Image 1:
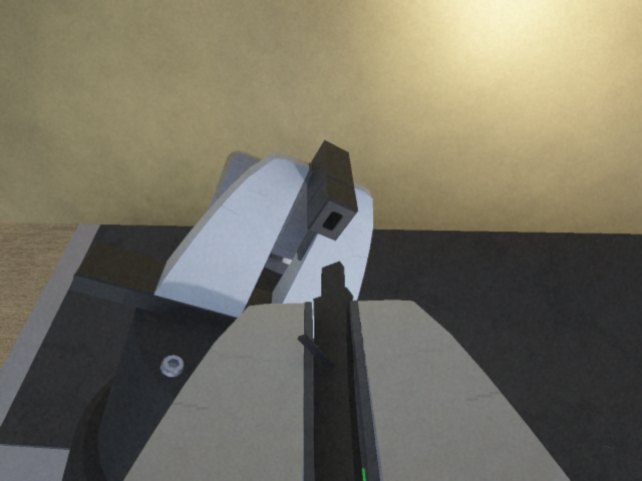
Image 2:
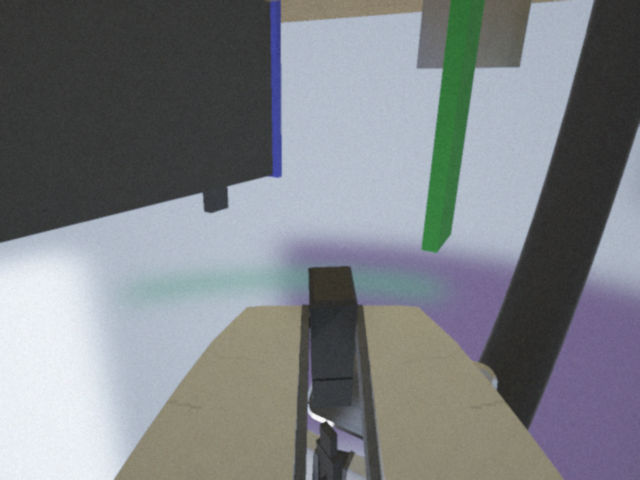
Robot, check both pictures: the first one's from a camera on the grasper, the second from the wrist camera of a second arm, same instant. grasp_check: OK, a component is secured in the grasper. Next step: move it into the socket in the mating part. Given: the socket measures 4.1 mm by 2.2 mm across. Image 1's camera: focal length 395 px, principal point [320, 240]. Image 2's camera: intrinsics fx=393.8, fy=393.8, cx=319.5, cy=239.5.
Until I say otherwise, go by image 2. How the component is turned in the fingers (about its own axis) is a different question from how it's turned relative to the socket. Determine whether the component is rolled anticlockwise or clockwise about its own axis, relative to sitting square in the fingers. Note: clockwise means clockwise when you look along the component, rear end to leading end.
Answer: Anticlockwise
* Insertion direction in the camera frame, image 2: [-0.01, -0.82, -0.57]
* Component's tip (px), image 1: [332, 267]
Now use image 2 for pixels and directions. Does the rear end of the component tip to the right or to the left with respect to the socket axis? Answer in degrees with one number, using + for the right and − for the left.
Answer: +2
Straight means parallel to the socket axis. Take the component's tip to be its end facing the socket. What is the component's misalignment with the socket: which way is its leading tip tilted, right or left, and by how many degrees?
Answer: Left, 2 degrees
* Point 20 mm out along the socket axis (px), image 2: [329, 446]
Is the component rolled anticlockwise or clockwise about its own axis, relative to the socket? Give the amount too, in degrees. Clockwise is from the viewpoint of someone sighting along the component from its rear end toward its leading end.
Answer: Clockwise, 32 degrees
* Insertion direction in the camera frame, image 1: [-0.02, -0.64, 0.76]
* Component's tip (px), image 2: [328, 429]
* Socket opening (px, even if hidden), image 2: [330, 386]
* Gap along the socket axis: 11 mm
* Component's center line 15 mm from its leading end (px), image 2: [329, 471]
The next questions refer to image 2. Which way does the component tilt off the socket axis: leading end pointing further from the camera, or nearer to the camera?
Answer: Further
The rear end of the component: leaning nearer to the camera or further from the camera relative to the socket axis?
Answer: Nearer
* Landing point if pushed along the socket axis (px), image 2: [328, 394]
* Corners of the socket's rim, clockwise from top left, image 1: [332, 211], [343, 215], [331, 231], [321, 226]
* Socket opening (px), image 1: [332, 221]
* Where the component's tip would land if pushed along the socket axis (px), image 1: [330, 227]
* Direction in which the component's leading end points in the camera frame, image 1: [0.02, -0.66, 0.75]
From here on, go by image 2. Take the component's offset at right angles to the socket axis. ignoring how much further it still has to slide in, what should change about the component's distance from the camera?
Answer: make it farther
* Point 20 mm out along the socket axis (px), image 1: [338, 303]
